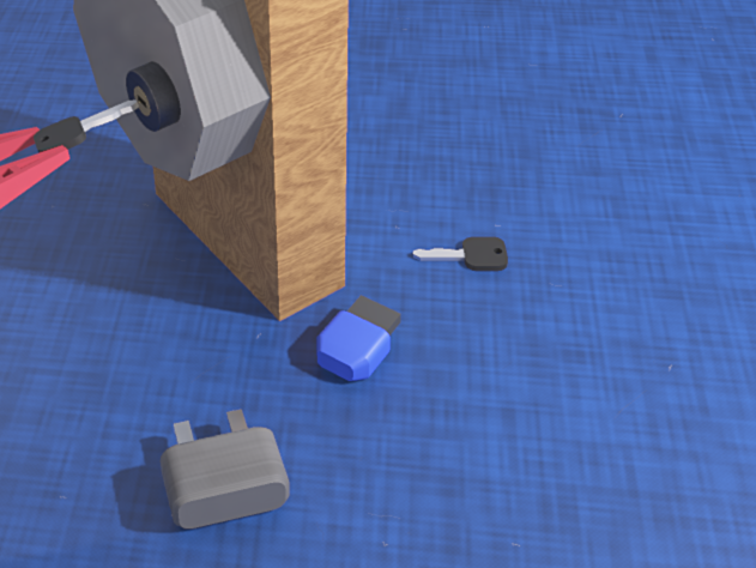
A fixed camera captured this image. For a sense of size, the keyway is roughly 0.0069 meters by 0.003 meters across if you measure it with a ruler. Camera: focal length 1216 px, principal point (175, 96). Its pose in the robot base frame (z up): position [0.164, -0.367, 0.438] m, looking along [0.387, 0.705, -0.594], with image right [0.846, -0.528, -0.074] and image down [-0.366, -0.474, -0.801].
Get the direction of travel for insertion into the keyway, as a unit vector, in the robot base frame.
[1.00, 0.00, 0.00]
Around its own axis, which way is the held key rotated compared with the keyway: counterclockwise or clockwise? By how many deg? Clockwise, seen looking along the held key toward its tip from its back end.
Unclear from this view: probably between 6° counterclockwise and 42° counterclockwise. A closer look or another angle would help.
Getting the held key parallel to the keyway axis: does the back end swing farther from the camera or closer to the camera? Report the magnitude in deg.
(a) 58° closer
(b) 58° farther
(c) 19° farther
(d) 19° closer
d
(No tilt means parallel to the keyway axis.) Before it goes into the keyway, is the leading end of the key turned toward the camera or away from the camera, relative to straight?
toward
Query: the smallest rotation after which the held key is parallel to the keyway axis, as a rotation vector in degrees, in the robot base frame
[0, 12, 14]
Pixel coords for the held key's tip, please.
(137, 103)
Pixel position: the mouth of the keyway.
(142, 101)
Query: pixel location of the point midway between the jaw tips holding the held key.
(52, 142)
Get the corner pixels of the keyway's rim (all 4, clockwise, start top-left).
(137, 94), (146, 102), (146, 108), (138, 100)
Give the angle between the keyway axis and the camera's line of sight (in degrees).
69°
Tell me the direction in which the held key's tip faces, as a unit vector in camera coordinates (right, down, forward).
[0.92, -0.39, 0.07]
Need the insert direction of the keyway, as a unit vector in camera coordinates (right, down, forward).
[0.85, -0.37, 0.39]
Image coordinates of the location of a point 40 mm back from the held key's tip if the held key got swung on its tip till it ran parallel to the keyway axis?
(46, 142)
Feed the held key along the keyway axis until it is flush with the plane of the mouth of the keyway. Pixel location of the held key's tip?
(142, 101)
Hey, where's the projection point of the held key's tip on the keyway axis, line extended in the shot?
(137, 103)
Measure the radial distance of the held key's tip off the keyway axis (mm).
0.0 mm
